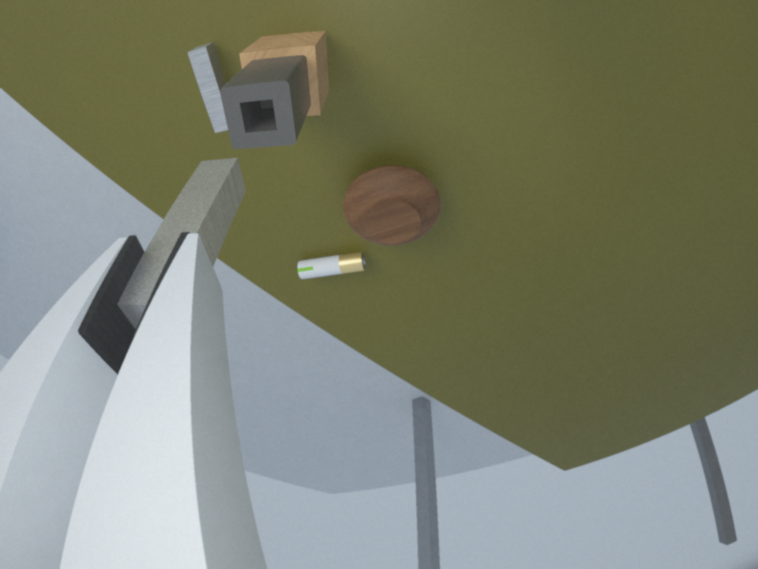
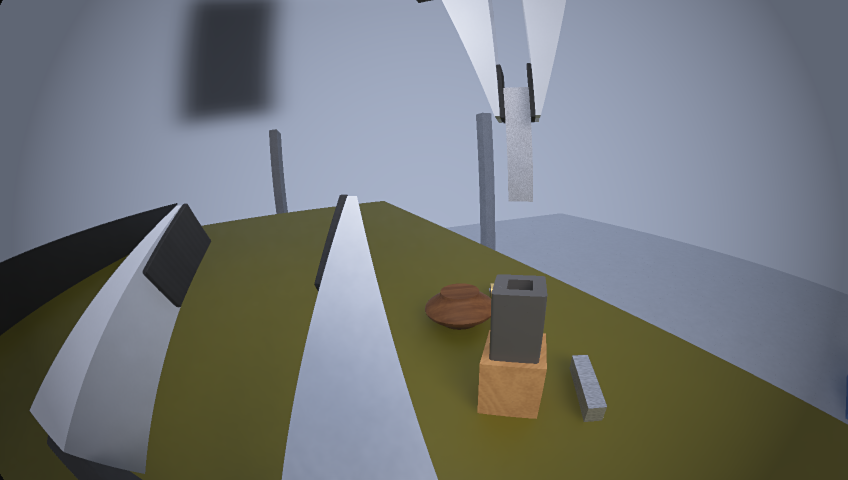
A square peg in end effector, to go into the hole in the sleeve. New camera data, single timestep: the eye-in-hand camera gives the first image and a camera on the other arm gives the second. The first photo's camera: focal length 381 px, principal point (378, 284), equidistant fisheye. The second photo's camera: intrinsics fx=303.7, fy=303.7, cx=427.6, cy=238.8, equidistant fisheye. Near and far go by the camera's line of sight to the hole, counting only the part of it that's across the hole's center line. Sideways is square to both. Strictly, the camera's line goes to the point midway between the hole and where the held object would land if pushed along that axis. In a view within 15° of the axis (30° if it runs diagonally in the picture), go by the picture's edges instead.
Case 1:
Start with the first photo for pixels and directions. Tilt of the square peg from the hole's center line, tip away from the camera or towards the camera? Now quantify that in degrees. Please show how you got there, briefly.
If it were straight, the square peg would be seen about 38° from end-on
It's seen about 38° from end-on
Its rear end leans 38 - 38 = 0°
Answer: 0 degrees
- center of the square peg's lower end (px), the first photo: (223, 176)
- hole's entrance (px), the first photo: (258, 116)
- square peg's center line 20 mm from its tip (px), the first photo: (199, 219)
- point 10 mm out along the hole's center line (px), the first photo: (251, 127)
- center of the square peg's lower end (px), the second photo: (521, 200)
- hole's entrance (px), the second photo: (520, 284)
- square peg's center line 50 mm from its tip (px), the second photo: (516, 93)
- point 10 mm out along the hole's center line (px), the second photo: (521, 265)
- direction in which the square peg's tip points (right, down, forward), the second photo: [0.06, 0.97, 0.24]
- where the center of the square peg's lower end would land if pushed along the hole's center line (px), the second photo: (519, 284)
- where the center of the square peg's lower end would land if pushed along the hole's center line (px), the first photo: (259, 116)
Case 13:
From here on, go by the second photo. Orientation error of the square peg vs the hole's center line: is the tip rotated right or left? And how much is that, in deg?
0 degrees
